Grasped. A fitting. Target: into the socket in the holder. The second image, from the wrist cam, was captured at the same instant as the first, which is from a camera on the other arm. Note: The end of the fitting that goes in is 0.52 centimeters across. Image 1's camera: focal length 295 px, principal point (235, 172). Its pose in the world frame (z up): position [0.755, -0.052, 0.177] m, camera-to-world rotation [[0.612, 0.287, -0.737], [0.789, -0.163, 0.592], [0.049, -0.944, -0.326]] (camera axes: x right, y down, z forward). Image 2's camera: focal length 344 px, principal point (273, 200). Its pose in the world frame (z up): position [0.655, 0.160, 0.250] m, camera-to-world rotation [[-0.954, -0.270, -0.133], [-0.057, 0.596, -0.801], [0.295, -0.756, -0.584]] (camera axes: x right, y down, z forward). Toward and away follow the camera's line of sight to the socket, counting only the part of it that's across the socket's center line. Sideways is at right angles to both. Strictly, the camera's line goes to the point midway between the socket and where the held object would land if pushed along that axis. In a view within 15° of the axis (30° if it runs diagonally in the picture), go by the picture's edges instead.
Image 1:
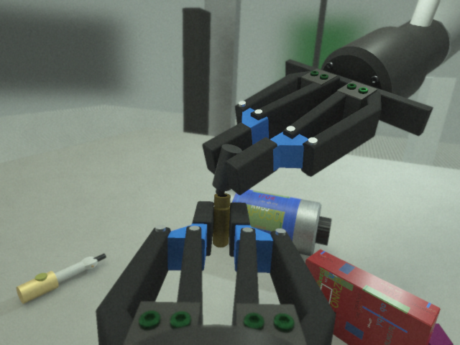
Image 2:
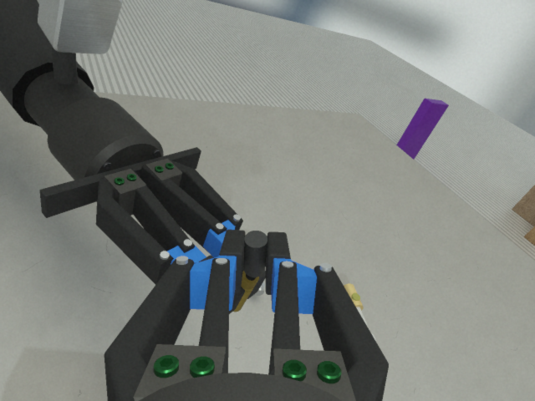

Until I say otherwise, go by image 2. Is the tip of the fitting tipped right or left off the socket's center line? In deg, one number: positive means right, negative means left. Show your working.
Tip at (254, 274)
20 mm back along its center line: (255, 249)
If it were straight, that would be at (267, 251)
The difference has a component of 10.9 px left
At about 2.03 px/mm, that's 10.9 / 2.03 = 5.4 mm
Its back end leans asin(5.4 / 20) = 16° that way, so its tip points right
Answer: 16
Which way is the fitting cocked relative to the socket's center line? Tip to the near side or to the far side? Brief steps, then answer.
Tip at (254, 274)
20 mm back along its center line: (255, 249)
If it were straight, that would be at (267, 251)
The difference has a component of 3.5 px to the near side
At about 1.48 px/mm, that's 3.5 / 1.48 = 2.4 mm
Its back end leans asin(2.4 / 20) = 7° that way, so its tip points to the far side
Answer: Far side
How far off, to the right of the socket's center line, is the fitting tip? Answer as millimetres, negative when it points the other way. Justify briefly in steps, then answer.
Tip at (254, 274), socket at (250, 275)
Gap along the axis ≈ 1.2 mm
Pushed straight in, it lands at (253, 275)
Its miss has a component of 2.0 px right
Scale that way ≈ 1.89 px/mm
Offset = 2.0 / 1.89 = 1.1 mm
Answer: 1.1
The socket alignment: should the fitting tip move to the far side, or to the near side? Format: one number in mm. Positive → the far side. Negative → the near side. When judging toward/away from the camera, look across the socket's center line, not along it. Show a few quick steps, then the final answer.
Image 2: tip at (254, 274), socket at (250, 275)
Image 1: tip at (219, 193), socket at (222, 195)
Let g be the gap along the axis, d the offset away from image 2's camera, and s the offset to the right in image 2
s ≈ 1.1 mm
In image 2 it looks 1.7 mm out along the axis: 0.63 g + 0.77 d = 1.7
In image 1 it looks 1.3 mm out along the axis: 0.95 g - 0.1 d + 0.3 s = 1.3
Solving: g = 1.2 mm, d = 1.3 mm
Answer: -1.3
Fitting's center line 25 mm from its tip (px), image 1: (230, 153)
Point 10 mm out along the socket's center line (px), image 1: (223, 178)
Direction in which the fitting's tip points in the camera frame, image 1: [-0.25, 0.87, 0.43]
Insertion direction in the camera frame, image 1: [-0.05, 0.97, 0.24]
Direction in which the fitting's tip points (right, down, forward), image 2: [-0.07, 0.74, 0.67]
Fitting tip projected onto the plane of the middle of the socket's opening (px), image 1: (219, 195)
